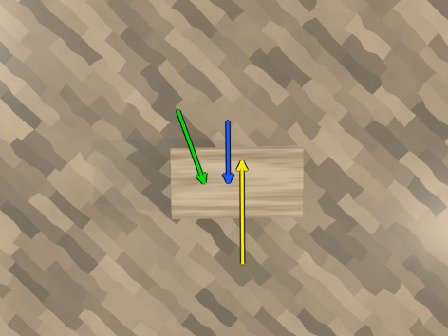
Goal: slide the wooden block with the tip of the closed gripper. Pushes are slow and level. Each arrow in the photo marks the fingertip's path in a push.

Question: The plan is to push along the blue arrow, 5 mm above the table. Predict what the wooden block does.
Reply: It slides along with almost no turn.
